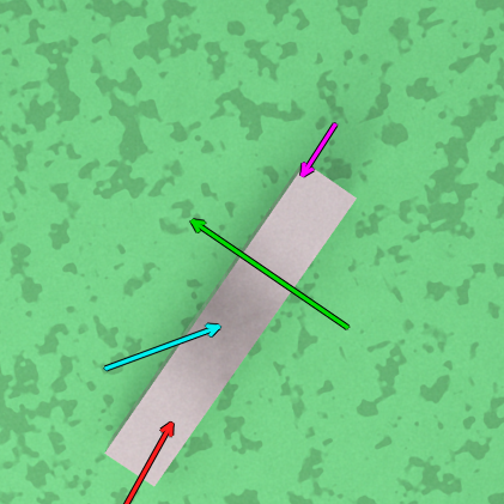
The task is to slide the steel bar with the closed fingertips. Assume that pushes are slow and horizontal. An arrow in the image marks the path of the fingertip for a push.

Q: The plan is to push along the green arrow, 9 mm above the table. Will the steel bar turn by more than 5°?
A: Yes.
